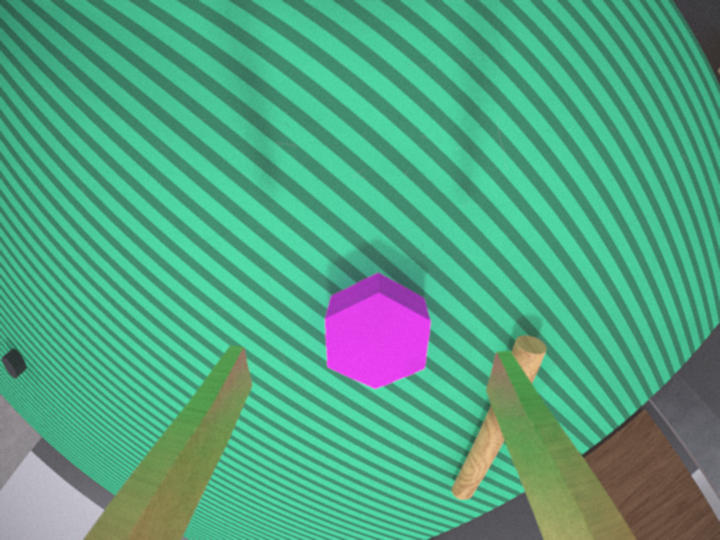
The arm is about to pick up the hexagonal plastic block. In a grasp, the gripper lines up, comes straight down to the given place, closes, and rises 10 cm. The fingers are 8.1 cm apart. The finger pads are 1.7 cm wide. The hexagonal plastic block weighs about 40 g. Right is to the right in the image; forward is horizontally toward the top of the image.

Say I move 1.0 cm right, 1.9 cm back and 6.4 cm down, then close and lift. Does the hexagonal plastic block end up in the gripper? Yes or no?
Yes

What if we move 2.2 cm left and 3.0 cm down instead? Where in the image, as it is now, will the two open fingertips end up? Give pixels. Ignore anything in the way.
[222, 319] and [417, 326]

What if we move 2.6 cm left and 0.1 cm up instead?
[182, 361] and [415, 375]

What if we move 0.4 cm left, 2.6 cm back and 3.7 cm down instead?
[273, 361] and [449, 365]

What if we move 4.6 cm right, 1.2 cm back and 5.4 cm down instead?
[382, 319] and [538, 318]

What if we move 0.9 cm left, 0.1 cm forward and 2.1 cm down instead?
[244, 329] and [453, 335]

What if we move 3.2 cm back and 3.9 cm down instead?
[285, 369] and [454, 372]

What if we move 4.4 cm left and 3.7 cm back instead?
[173, 421] and [359, 444]

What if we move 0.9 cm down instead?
[256, 351] and [484, 356]
